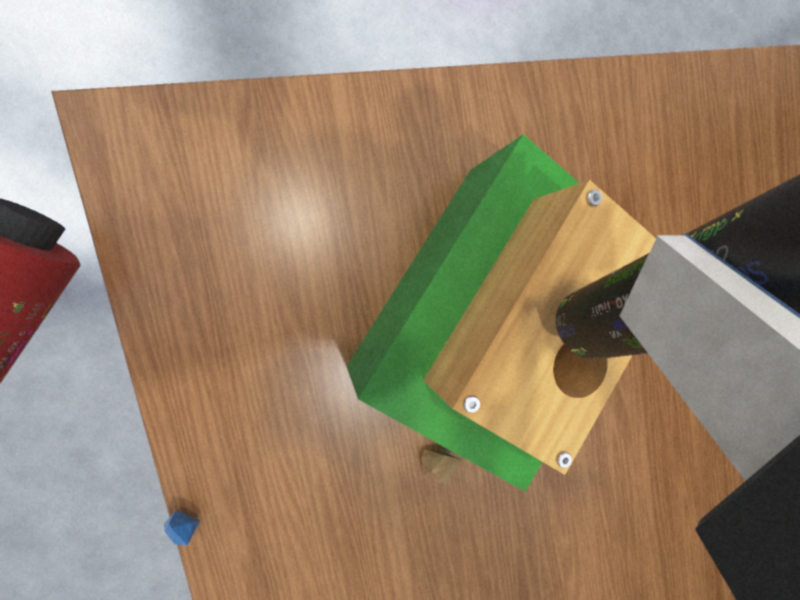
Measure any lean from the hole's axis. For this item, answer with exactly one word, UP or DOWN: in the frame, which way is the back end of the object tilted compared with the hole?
UP
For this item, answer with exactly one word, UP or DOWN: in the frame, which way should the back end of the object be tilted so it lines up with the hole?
DOWN
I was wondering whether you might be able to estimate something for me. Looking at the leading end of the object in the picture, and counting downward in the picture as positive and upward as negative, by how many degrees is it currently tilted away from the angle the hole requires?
+12°
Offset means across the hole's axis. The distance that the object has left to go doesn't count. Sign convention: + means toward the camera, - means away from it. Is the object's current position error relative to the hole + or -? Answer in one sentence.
The error is +.
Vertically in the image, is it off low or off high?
High
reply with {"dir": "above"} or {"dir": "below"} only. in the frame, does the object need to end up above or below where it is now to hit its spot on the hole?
{"dir": "below"}
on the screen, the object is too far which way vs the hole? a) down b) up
b
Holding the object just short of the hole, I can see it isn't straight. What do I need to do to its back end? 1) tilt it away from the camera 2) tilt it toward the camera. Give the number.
1
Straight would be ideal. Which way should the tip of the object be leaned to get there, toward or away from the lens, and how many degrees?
Toward the lens, 18°
